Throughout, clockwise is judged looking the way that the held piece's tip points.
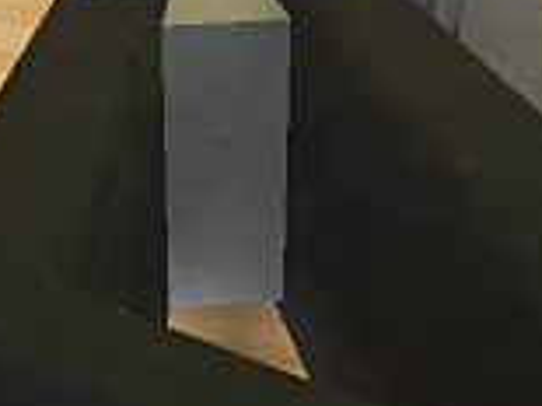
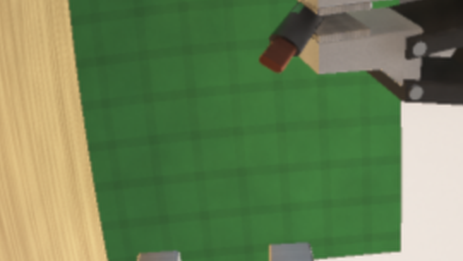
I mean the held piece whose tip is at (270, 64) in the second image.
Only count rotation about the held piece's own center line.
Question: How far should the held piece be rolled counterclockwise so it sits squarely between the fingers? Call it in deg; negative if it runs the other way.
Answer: -30
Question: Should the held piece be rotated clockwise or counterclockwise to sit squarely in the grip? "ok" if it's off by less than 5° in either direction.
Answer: Clockwise
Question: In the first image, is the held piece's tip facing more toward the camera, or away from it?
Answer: Away
